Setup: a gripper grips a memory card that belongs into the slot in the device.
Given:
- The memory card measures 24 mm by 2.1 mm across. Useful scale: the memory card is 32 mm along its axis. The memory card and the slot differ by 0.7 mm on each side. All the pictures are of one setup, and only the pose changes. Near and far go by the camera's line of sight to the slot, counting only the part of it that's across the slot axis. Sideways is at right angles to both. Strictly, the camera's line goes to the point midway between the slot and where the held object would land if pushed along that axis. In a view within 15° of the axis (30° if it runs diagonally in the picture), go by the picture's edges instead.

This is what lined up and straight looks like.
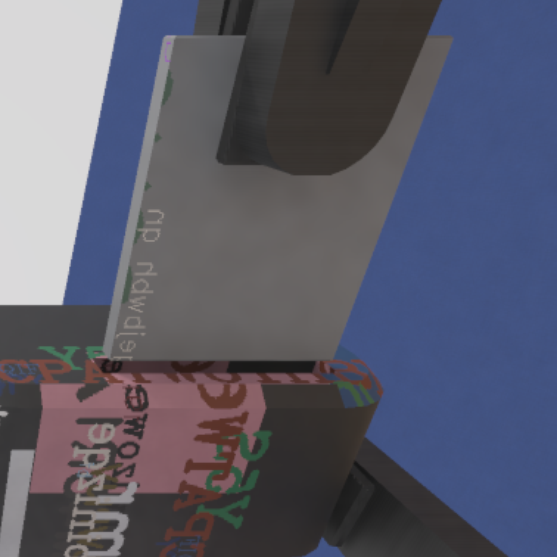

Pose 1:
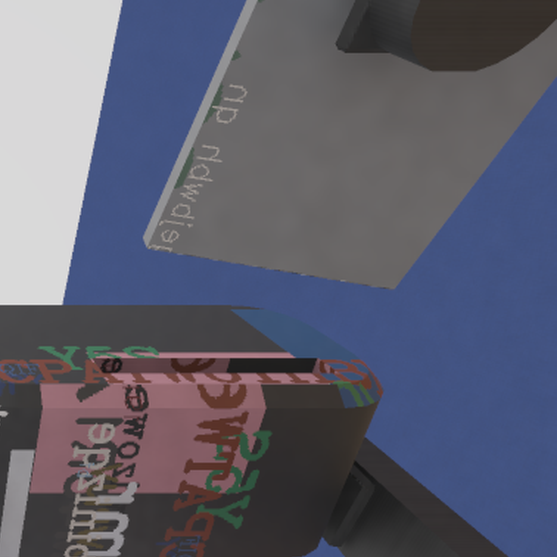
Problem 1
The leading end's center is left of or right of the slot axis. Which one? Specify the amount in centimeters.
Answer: 0.19 cm right

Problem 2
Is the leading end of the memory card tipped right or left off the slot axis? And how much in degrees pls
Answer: 11 degrees left

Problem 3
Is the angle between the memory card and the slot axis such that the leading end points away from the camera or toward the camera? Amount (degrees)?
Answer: 7 degrees away

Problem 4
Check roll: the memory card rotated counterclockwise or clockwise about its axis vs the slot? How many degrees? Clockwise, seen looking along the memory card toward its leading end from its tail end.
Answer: 9 degrees clockwise

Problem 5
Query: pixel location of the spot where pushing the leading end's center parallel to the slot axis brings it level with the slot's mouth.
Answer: (233, 365)

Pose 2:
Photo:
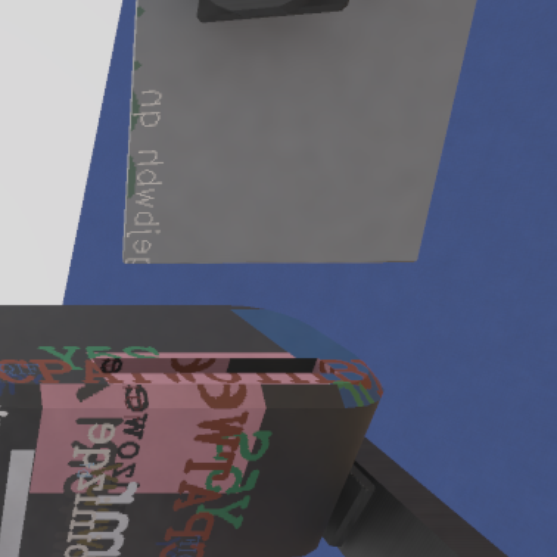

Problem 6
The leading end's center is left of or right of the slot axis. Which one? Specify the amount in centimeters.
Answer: 0.12 cm right

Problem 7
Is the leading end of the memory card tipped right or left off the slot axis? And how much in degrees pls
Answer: 7 degrees right

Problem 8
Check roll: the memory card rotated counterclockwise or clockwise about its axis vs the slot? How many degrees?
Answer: 19 degrees clockwise

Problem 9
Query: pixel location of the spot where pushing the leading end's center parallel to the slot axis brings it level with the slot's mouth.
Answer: (222, 377)

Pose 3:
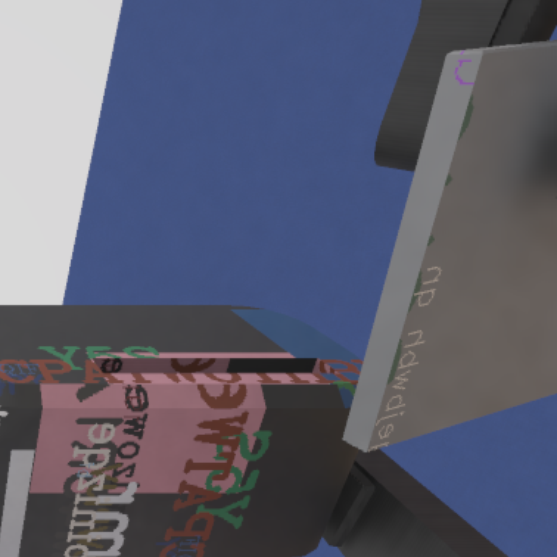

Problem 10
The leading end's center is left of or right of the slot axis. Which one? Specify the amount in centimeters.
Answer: 1.94 cm right

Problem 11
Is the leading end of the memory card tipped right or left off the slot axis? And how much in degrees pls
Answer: 5 degrees right

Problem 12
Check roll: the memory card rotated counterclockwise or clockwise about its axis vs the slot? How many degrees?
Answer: 17 degrees counterclockwise

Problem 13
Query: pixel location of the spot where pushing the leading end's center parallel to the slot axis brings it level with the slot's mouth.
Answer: (447, 427)

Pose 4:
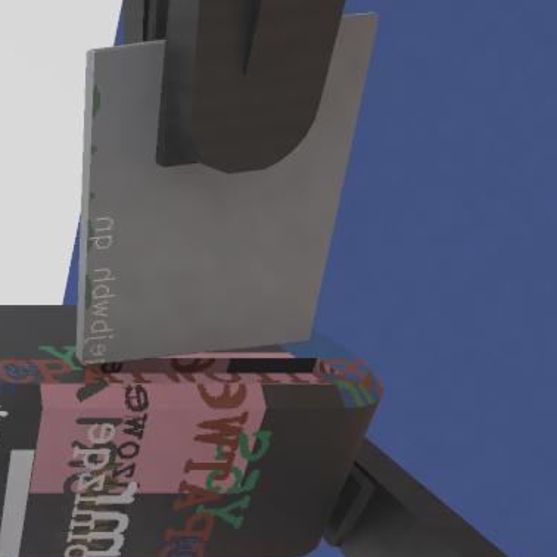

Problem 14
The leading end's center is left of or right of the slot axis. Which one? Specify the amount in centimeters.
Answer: 0.26 cm left

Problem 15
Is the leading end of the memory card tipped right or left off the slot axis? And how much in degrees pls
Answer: 6 degrees right

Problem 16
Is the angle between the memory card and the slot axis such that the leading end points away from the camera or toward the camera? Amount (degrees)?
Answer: 4 degrees away

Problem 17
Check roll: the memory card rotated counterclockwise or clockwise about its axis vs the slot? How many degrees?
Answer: 0 degrees

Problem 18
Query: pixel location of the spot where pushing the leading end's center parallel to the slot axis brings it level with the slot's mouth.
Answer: (186, 362)

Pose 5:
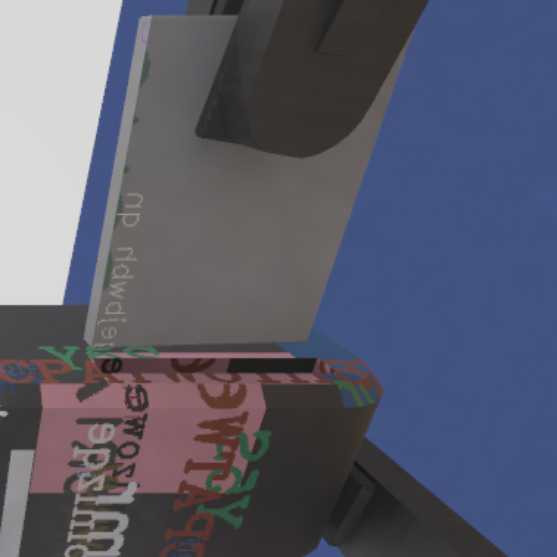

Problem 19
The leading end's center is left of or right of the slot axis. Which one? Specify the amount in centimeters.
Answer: 0.23 cm left

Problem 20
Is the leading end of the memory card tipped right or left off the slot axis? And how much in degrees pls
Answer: 0 degrees

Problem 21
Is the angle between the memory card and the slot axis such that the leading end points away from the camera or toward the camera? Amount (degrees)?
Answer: 0 degrees

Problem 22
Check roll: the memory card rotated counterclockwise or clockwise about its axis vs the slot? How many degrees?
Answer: 4 degrees counterclockwise

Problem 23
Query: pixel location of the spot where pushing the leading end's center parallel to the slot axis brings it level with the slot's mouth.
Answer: (188, 362)

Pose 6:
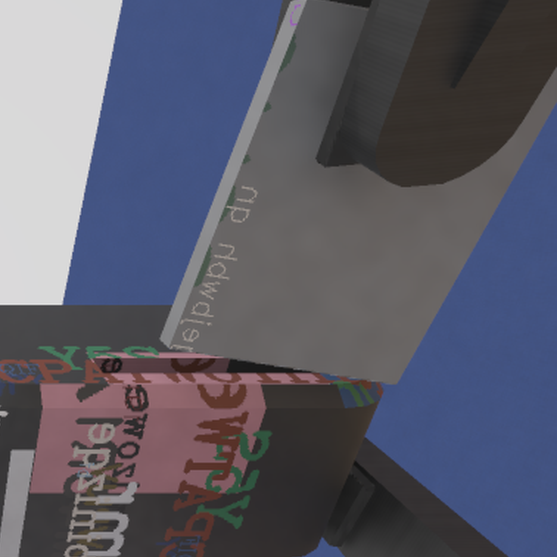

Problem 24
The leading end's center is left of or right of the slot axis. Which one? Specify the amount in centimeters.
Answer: 0.54 cm right

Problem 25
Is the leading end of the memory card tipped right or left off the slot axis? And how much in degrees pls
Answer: 6 degrees left

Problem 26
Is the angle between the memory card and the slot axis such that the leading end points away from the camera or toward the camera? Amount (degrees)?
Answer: 7 degrees toward

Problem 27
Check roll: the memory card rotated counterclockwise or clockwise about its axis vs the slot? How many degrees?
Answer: 2 degrees clockwise

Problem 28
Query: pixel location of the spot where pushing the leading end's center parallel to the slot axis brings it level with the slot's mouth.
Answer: (269, 383)

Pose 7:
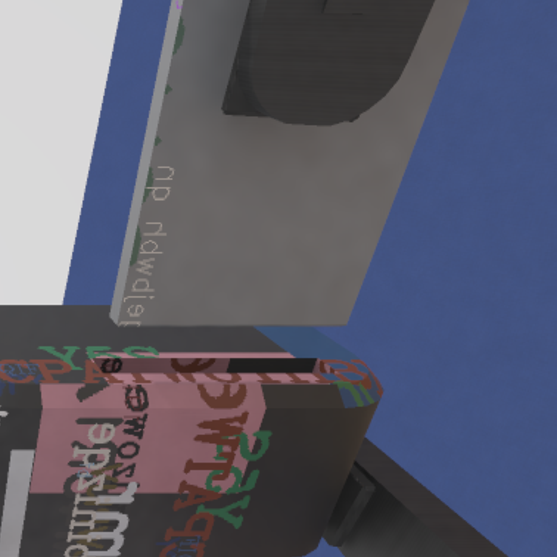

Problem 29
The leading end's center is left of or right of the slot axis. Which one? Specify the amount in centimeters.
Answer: 0.00 cm

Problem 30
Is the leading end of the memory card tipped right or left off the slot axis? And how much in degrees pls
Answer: 0 degrees

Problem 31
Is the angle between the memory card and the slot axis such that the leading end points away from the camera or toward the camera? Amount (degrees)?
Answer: 0 degrees

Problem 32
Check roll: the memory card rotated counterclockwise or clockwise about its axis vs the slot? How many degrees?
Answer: 0 degrees

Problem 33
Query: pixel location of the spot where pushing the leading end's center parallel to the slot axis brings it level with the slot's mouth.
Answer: (213, 366)
